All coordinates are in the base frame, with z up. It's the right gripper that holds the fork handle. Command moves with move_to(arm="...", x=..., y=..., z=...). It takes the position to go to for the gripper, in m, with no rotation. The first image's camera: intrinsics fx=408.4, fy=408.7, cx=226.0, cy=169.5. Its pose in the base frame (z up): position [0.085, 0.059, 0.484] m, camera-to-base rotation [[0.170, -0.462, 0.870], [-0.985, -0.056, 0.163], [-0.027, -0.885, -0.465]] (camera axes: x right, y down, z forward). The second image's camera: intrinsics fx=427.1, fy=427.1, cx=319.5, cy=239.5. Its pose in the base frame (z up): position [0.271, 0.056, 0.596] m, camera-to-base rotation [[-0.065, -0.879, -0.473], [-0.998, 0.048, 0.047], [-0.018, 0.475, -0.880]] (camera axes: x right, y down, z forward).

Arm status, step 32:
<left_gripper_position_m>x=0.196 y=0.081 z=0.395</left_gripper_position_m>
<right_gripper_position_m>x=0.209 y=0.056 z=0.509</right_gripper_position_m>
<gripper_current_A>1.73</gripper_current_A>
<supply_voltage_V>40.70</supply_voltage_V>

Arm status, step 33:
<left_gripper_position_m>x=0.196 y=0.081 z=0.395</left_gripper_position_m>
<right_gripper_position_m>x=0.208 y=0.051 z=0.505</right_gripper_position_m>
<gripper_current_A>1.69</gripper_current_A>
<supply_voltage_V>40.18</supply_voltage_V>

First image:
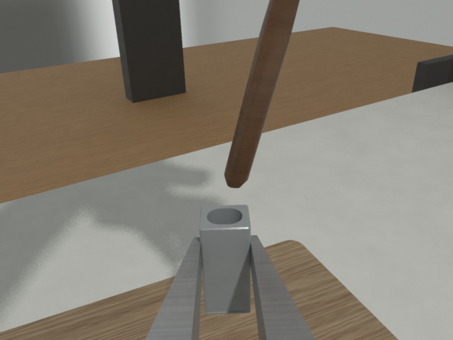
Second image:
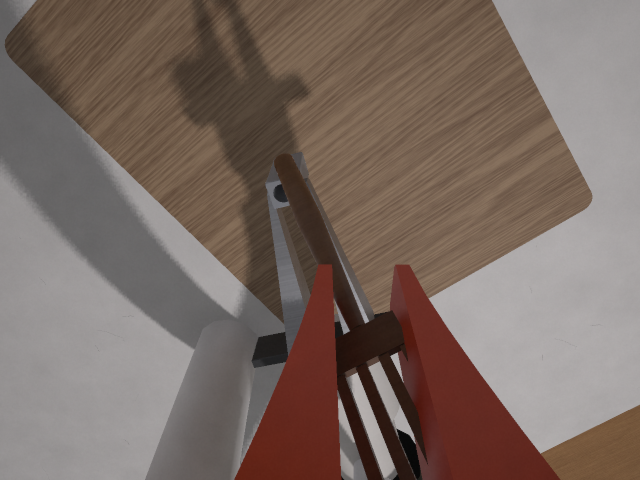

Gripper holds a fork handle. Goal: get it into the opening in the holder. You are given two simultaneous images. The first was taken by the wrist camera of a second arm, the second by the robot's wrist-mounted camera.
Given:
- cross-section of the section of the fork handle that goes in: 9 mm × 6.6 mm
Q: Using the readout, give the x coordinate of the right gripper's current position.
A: 0.208

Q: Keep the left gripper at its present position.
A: move_to(arm="left", x=0.196, y=0.081, z=0.395)
